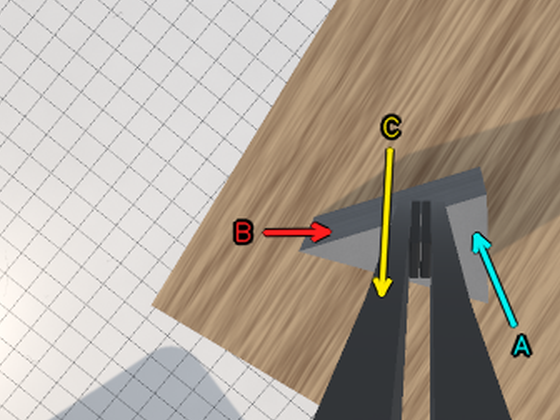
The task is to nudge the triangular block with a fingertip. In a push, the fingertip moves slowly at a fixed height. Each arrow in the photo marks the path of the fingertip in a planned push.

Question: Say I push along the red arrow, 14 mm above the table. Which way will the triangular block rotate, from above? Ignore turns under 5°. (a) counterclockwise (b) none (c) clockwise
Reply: b
